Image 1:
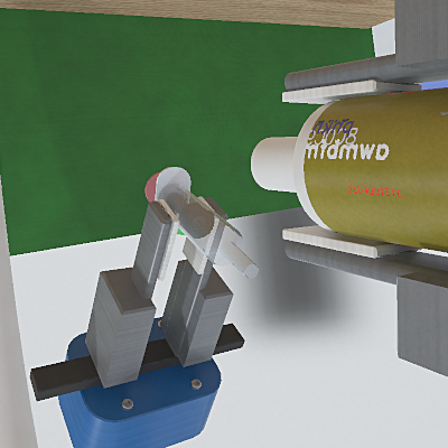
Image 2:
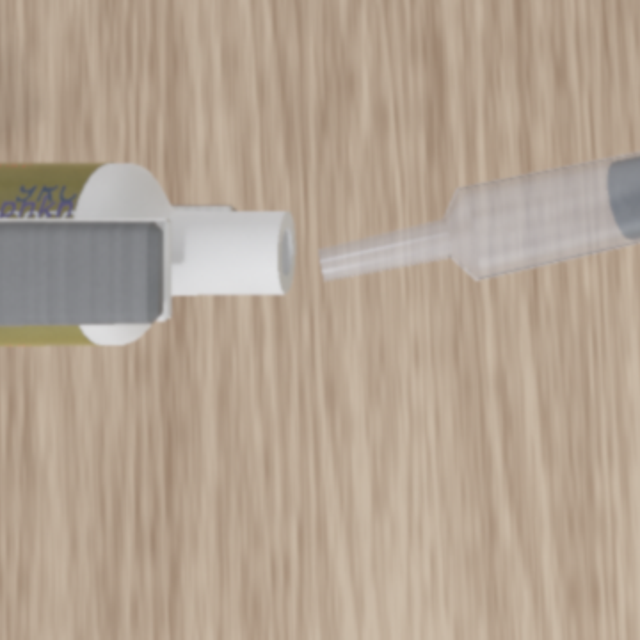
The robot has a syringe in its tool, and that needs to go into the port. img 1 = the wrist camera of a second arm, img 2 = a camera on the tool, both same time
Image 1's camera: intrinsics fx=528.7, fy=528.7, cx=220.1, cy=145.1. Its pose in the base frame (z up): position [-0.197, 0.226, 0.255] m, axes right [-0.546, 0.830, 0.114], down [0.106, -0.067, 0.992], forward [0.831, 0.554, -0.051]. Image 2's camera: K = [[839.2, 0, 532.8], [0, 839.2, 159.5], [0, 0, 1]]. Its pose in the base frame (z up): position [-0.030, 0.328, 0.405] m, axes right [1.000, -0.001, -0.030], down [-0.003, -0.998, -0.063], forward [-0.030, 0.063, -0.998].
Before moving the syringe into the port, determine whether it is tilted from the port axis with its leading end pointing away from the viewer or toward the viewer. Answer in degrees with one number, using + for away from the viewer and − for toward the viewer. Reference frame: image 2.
-10
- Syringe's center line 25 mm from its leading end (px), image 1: [220, 242]
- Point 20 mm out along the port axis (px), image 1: [231, 162]
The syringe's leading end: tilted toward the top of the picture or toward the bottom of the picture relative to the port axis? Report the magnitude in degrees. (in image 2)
12° down
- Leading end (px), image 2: [321, 265]
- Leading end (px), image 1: [251, 271]
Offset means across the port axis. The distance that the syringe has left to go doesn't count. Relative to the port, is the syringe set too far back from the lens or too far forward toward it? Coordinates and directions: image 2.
Too far forward toward the lens, 33 mm.
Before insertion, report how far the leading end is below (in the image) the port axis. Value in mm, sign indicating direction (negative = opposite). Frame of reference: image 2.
2
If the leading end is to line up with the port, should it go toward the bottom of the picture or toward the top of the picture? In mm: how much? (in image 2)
2 mm up
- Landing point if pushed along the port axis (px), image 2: [234, 265]
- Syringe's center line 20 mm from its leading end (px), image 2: [457, 236]
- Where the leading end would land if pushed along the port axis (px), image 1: [277, 279]
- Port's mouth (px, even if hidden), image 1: [271, 163]
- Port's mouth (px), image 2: [286, 252]
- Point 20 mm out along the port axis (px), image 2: [398, 251]
